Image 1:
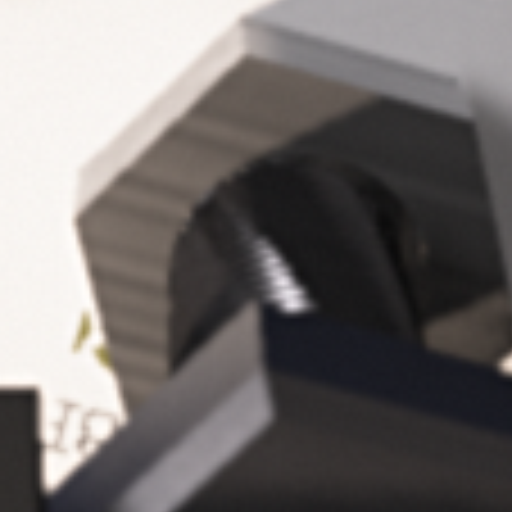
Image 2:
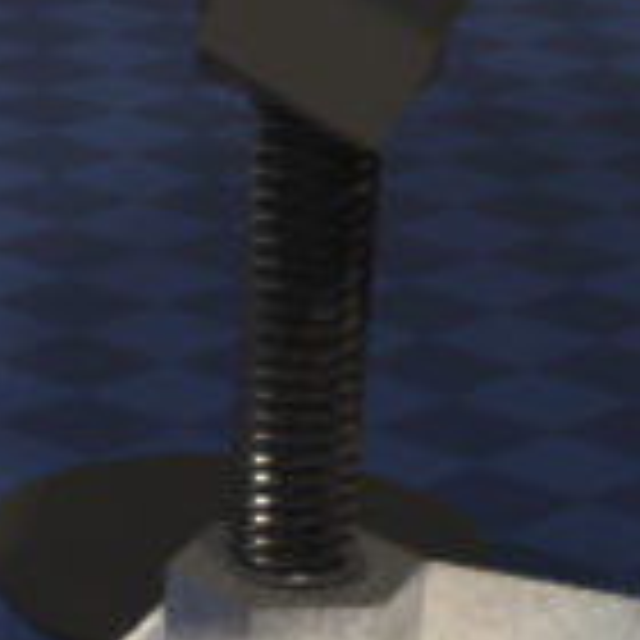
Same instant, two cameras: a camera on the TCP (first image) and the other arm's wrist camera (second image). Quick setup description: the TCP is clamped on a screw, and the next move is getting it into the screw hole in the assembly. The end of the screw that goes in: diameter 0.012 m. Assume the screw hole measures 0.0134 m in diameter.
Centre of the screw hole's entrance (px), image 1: (298, 283)
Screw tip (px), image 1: (285, 270)
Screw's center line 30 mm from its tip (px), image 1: (308, 453)
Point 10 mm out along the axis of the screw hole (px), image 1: (306, 337)
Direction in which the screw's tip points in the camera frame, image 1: [0.00, -0.38, 0.92]
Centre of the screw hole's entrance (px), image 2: (297, 563)
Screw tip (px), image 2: (289, 563)
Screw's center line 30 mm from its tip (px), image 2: (309, 239)
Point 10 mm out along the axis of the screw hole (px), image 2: (304, 458)
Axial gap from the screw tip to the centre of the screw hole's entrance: 0.1 mm
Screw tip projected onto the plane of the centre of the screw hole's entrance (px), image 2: (289, 565)
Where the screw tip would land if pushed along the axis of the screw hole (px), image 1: (285, 269)
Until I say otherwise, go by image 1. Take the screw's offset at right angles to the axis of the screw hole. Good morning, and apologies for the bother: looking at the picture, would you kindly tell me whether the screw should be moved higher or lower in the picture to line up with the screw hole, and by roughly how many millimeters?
Lower, by 0.7 mm
